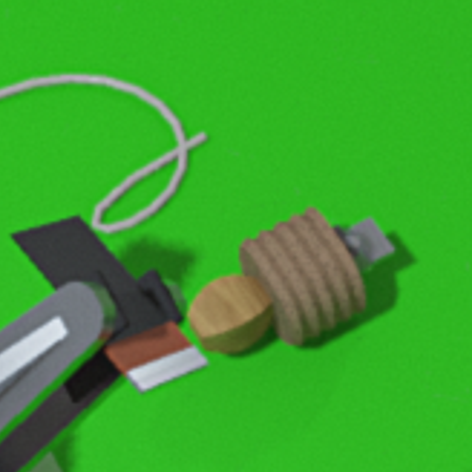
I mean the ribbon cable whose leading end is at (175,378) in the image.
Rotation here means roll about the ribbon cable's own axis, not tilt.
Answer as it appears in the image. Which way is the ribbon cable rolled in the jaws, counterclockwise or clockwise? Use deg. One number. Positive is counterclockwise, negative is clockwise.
20

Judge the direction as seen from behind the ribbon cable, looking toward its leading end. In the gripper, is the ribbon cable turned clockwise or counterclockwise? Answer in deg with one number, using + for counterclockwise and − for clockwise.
-20
